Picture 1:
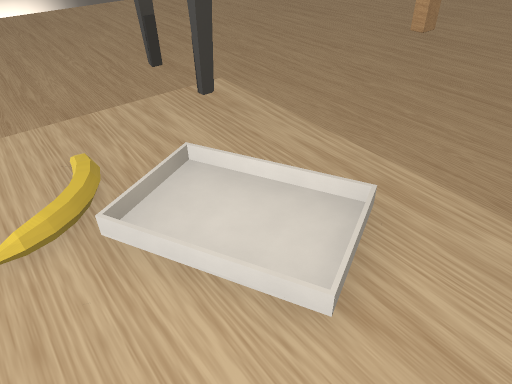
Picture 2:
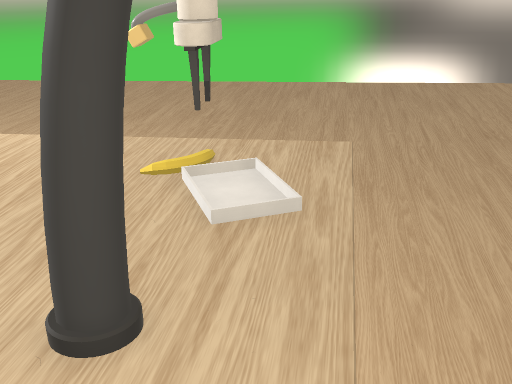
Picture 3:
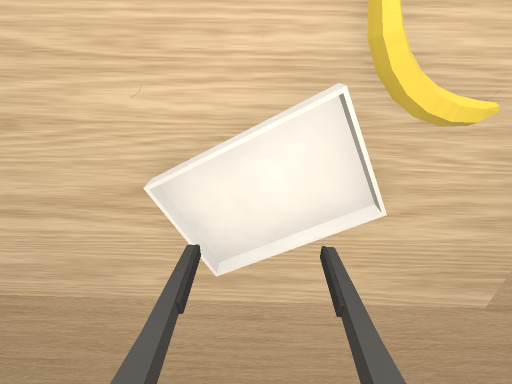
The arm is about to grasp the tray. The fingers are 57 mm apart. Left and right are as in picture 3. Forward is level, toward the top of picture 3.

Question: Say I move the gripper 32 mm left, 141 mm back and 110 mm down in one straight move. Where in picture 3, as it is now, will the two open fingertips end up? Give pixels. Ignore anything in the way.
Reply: [207, 276] and [256, 277]

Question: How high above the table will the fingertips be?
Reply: 31 mm

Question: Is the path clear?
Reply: Yes.

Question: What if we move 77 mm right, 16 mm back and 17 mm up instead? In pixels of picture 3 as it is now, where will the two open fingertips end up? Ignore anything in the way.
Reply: [369, 307] and [500, 309]

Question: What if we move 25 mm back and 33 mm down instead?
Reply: [216, 244] and [304, 245]

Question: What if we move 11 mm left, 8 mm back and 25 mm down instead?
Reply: [193, 229] and [290, 230]

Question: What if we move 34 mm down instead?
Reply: [213, 210] and [308, 211]
